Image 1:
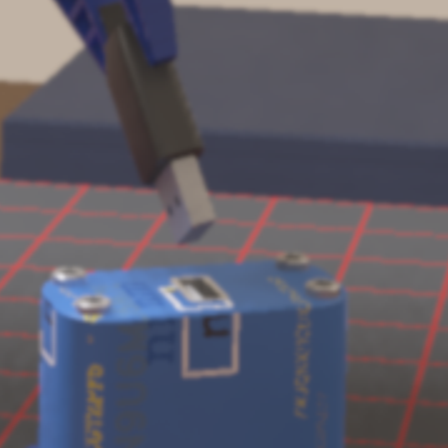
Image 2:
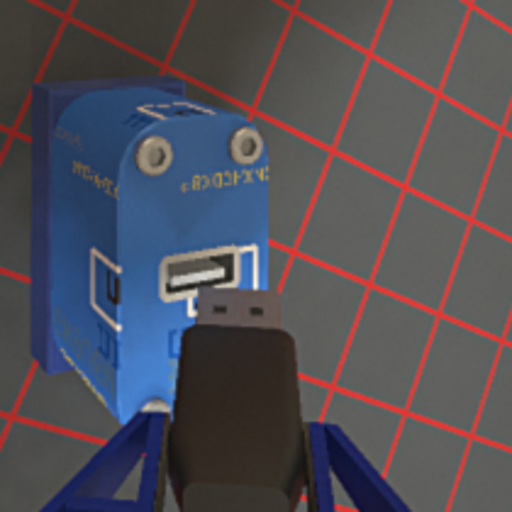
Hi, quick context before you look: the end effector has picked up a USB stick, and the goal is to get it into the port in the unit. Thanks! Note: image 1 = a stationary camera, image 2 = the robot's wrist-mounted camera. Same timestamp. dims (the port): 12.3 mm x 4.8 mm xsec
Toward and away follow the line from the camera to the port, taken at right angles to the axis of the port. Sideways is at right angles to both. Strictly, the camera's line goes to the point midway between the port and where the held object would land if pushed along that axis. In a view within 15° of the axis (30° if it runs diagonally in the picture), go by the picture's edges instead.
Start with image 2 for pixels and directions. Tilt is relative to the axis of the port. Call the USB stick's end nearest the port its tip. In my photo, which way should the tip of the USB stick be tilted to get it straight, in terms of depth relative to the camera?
Toward the camera
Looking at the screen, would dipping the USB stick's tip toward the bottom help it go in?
Yes
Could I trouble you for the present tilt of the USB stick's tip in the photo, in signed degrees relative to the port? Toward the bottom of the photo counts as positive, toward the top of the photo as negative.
-28.7°
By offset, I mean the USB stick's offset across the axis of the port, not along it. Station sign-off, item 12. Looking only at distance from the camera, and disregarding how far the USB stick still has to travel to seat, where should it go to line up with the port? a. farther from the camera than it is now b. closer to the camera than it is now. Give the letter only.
b
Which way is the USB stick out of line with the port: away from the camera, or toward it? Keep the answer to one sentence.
It is out of line away from the camera.
